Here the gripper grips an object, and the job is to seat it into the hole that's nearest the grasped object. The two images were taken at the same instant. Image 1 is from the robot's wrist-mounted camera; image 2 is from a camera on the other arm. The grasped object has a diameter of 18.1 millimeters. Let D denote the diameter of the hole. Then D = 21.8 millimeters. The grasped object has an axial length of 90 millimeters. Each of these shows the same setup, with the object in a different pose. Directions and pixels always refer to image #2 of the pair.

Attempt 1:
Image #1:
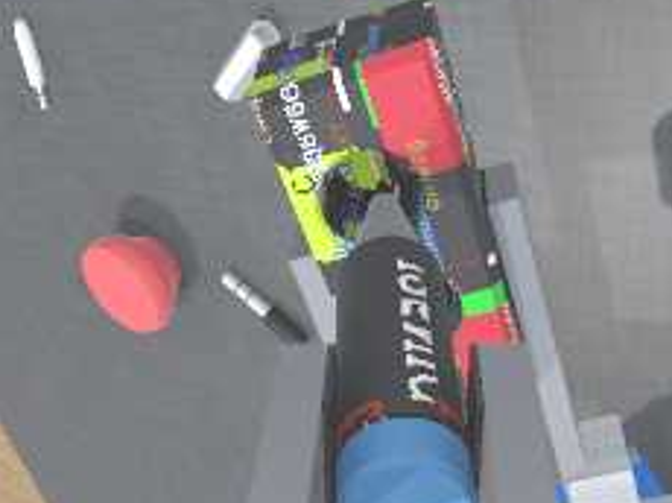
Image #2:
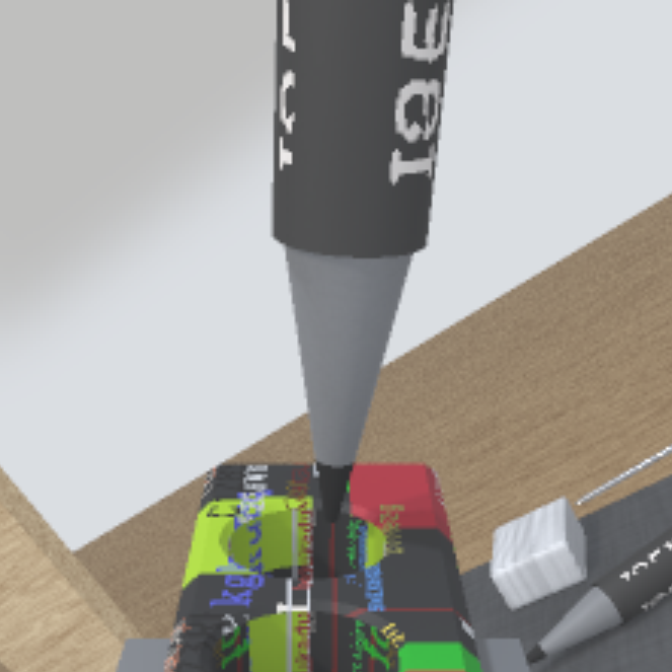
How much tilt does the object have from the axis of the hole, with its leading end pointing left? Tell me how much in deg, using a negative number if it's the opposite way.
3
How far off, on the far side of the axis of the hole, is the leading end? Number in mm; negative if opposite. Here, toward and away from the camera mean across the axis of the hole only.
3.7
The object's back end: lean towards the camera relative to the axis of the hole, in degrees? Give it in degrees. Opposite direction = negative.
1
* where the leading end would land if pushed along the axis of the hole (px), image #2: [331, 524]

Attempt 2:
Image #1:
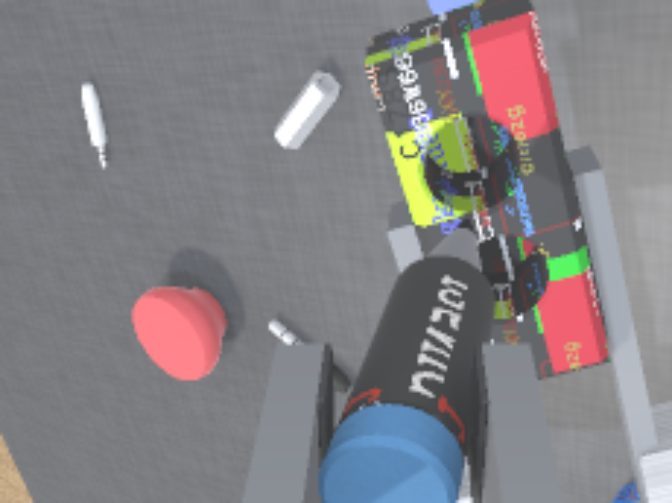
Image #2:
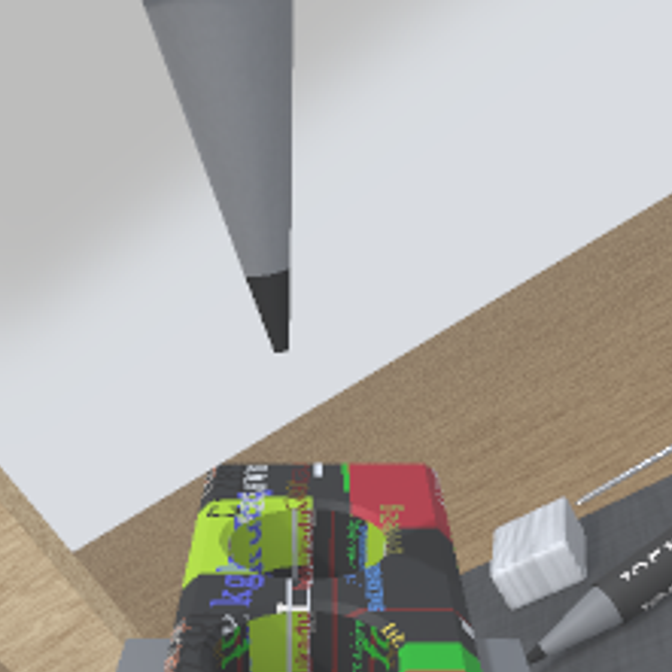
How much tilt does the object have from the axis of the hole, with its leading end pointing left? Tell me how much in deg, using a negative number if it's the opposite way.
-9
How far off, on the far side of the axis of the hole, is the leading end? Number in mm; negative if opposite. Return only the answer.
-1.5
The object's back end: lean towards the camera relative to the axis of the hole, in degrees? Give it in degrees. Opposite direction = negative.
-3
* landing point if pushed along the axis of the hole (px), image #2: [285, 541]

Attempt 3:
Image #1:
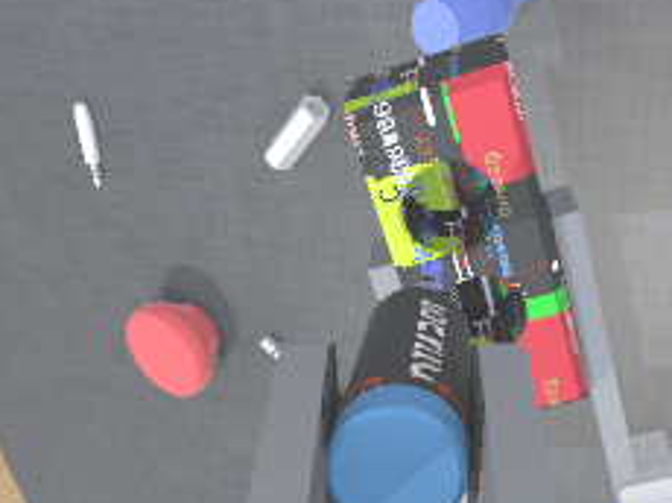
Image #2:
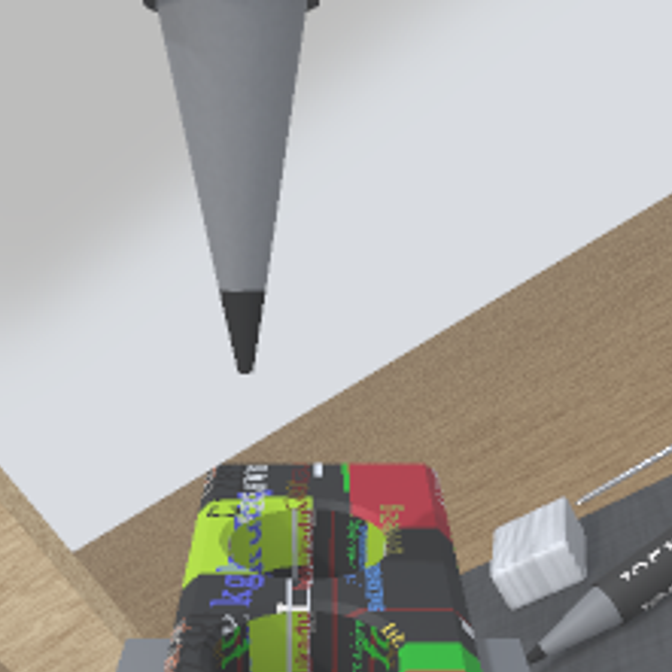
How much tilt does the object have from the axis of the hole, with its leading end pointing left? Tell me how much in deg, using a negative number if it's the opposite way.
0
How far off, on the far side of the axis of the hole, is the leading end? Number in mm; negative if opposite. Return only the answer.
-3.8
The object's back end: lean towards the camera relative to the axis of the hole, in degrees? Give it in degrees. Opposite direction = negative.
-11
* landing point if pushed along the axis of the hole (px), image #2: [253, 550]

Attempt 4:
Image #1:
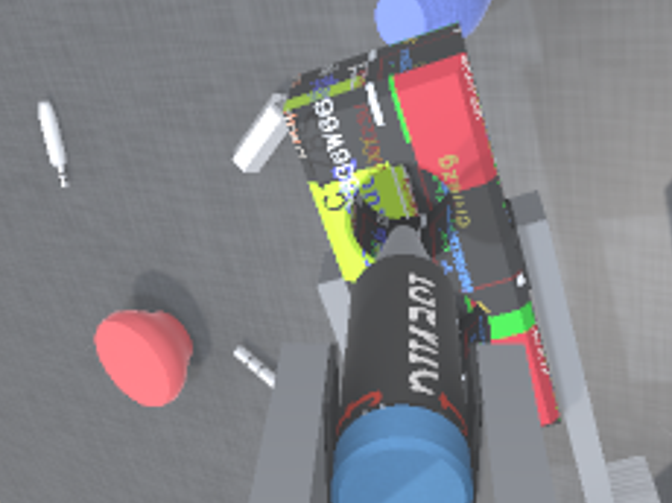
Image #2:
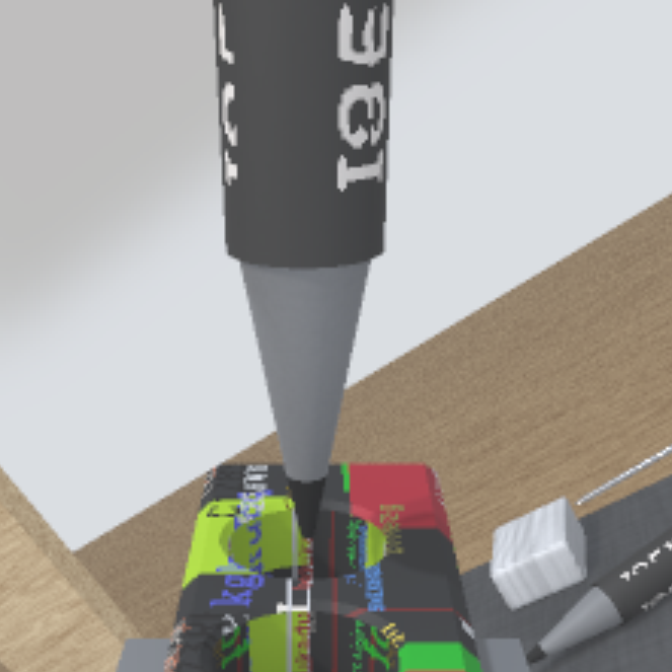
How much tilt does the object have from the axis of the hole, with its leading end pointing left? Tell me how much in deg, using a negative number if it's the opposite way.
0
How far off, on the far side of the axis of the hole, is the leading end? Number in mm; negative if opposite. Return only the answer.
0.0
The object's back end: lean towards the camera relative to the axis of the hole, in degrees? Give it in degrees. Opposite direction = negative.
0
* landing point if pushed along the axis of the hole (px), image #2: [307, 536]

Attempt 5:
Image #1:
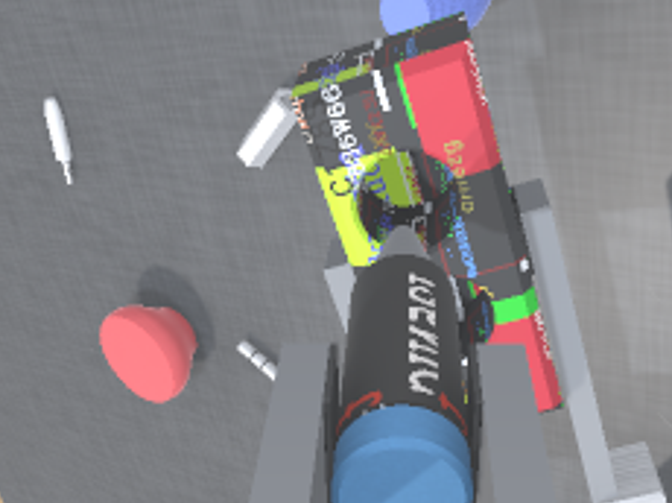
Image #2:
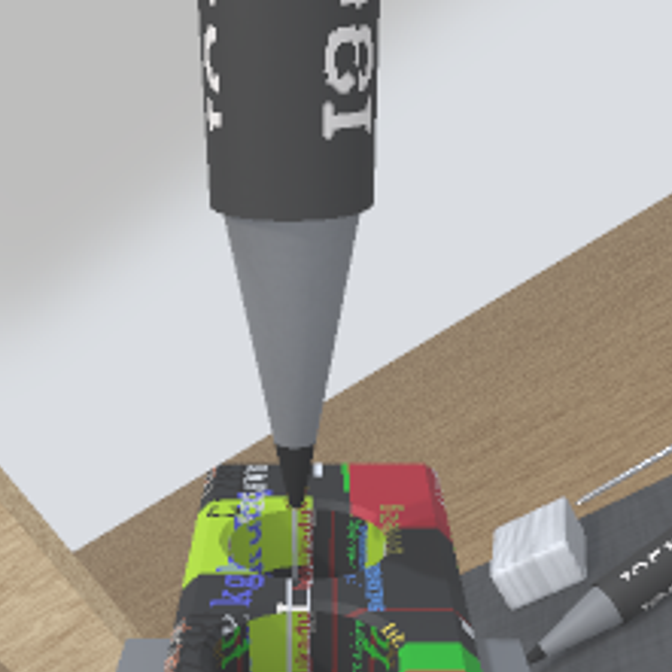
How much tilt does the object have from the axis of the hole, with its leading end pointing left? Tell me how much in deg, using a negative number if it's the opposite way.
0
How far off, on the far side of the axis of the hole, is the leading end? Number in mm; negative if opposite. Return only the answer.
-0.8
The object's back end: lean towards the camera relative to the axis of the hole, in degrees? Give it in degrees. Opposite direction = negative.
0
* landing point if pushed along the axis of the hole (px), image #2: [296, 539]
